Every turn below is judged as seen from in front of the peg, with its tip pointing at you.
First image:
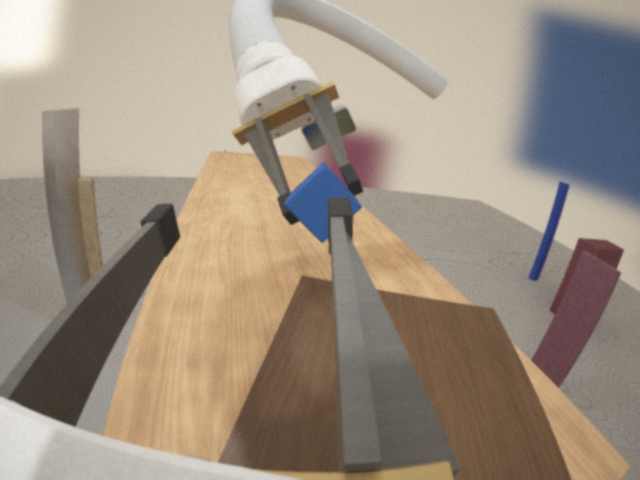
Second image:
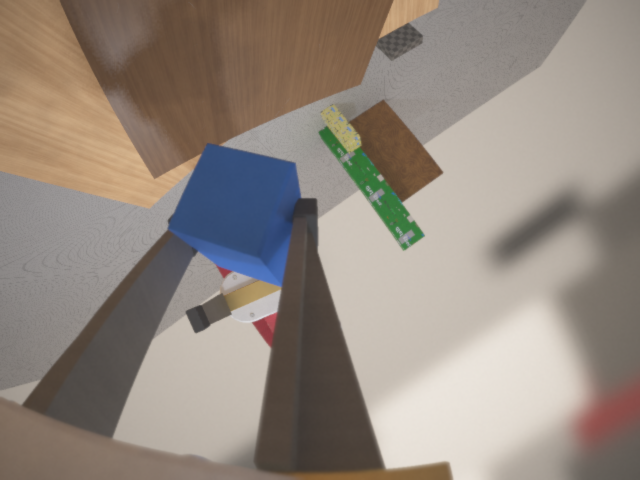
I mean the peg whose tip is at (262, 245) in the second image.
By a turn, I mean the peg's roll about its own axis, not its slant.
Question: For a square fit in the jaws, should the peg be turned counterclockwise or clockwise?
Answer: Clockwise
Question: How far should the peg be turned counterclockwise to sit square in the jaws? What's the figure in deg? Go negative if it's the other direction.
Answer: -17.7
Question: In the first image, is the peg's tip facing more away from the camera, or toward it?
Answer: Toward
